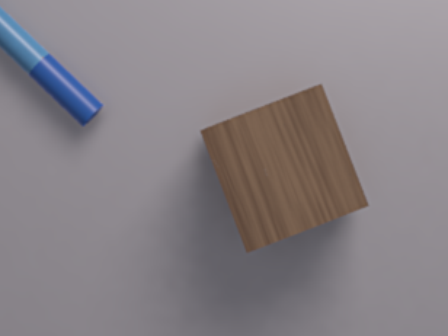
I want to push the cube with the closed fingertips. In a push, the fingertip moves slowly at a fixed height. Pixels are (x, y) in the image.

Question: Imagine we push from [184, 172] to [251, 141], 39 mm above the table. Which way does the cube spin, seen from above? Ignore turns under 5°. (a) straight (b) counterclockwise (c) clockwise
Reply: c

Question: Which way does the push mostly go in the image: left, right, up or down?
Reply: right
